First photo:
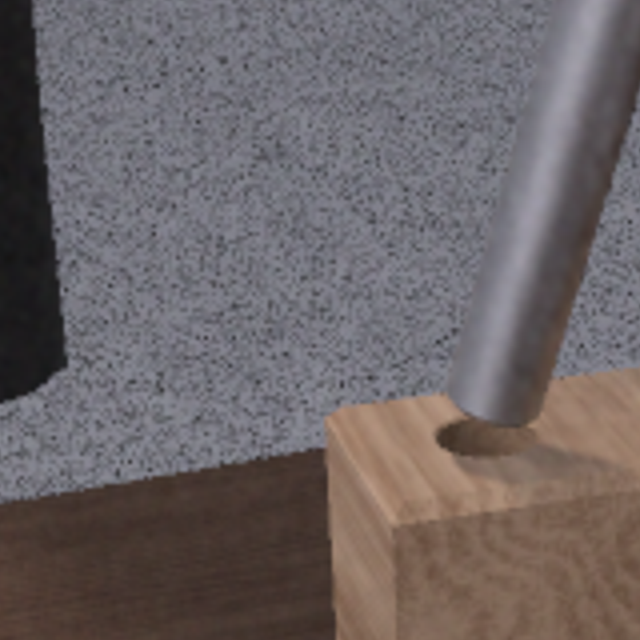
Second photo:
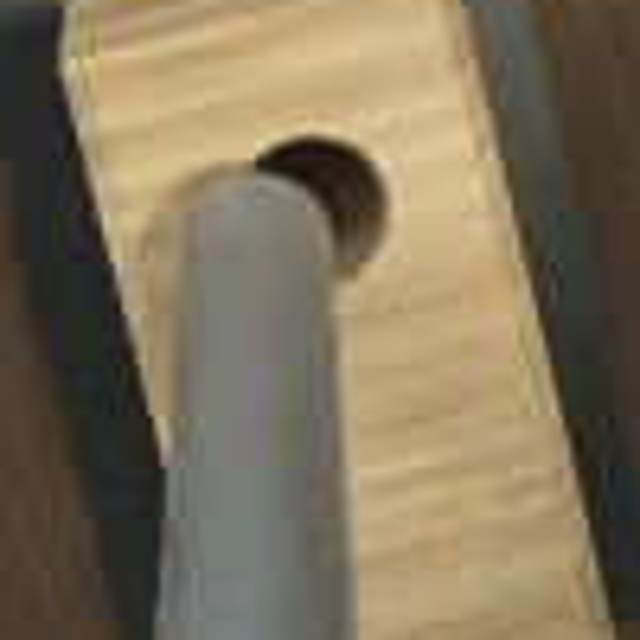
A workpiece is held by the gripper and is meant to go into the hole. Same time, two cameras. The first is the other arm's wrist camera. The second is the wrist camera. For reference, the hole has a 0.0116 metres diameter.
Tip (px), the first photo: (490, 408)
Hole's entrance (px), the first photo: (487, 435)
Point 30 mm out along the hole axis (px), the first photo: (483, 172)
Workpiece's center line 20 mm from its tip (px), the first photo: (539, 241)
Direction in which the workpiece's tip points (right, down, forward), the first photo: [-0.26, 0.77, 0.58]
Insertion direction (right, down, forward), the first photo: [0.01, 0.83, 0.56]
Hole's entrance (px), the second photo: (311, 215)
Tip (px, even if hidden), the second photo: (256, 233)
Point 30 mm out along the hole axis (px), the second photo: (354, 317)
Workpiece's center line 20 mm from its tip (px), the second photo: (256, 379)
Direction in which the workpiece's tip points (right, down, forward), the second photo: [0.00, -0.37, 0.93]
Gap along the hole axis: 0.52 cm
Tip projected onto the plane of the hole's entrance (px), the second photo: (251, 218)
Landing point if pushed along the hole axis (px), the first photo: (491, 451)
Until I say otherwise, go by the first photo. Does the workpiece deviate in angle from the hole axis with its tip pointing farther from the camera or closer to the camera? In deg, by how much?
3.0 degrees farther
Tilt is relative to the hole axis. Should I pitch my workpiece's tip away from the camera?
No.
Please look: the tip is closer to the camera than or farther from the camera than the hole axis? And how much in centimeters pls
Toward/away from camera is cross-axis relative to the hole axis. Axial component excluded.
0.45 cm closer
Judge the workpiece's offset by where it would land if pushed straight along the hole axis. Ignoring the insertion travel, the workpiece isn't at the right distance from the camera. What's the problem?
It's too close to the camera.
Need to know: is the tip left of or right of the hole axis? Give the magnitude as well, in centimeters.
0.04 cm right
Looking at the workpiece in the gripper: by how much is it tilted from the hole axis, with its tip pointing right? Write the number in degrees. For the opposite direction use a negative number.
-15.7
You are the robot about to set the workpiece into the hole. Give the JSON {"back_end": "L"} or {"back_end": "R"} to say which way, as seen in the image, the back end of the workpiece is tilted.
{"back_end": "R"}
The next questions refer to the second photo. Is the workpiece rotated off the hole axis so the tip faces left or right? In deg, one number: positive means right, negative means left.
3.7
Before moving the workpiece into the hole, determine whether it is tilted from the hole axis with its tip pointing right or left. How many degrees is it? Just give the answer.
3.7 degrees right
